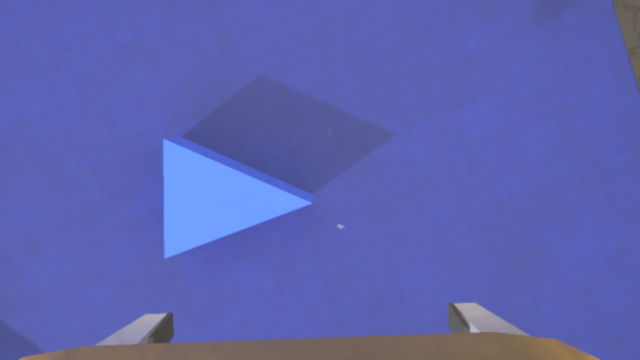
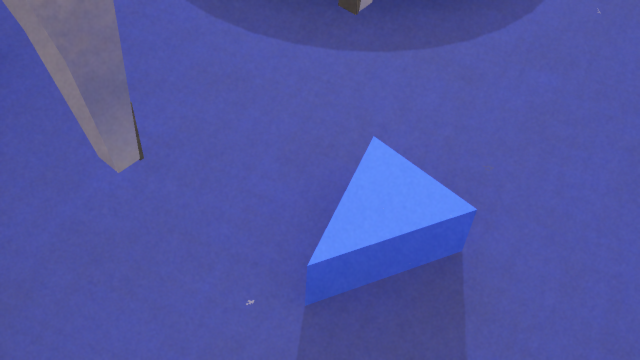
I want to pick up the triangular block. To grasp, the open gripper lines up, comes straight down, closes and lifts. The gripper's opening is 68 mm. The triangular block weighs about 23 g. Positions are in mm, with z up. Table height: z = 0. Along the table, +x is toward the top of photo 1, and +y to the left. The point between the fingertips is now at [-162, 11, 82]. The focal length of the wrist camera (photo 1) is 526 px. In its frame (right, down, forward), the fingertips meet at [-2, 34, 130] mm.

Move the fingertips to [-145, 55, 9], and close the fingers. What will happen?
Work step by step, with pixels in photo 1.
Open fingertips: [111, 205] and [288, 199]
Their height above the table: 9 mm
Way in: a finger hits the triangular block at [289, 211].
Answer: A finger hits the triangular block on the way in.
